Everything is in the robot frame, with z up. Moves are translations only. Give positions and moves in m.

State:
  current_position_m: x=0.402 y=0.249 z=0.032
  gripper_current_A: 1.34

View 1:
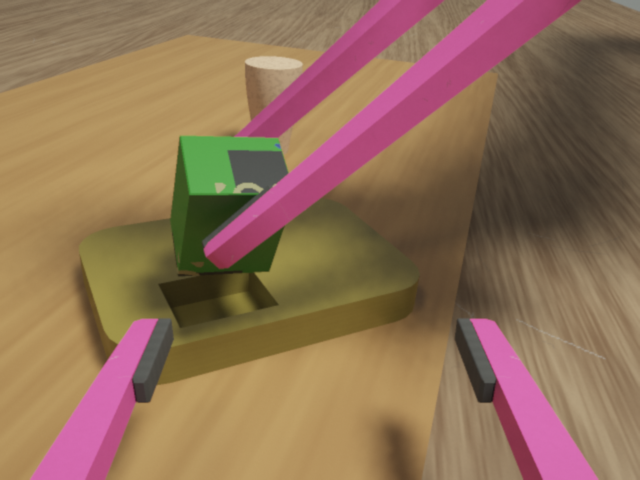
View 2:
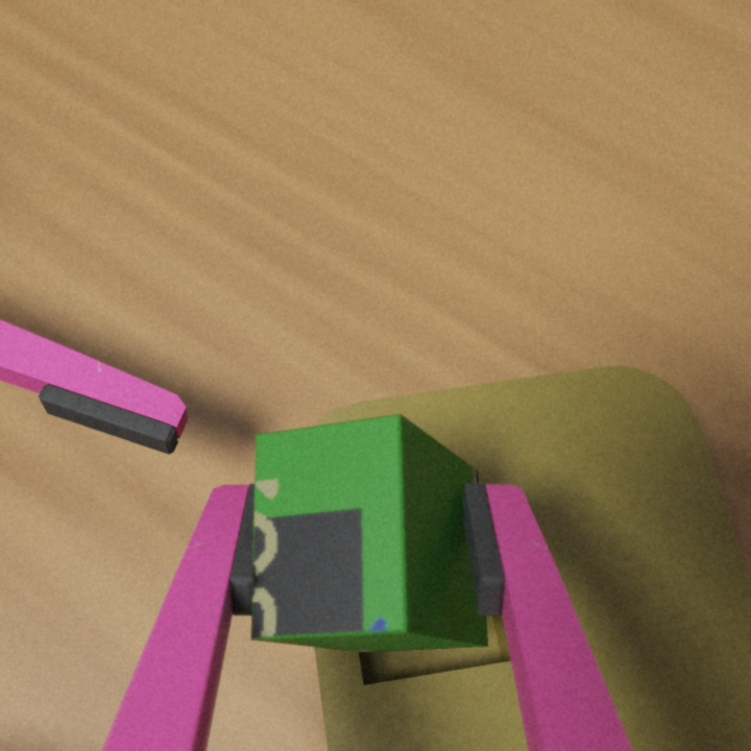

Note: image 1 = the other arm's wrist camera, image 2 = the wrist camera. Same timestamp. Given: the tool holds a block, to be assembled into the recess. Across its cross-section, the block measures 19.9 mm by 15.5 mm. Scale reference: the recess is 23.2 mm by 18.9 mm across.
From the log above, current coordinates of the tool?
x=0.402 y=0.249 z=0.032
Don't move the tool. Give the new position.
x=0.402 y=0.249 z=0.032
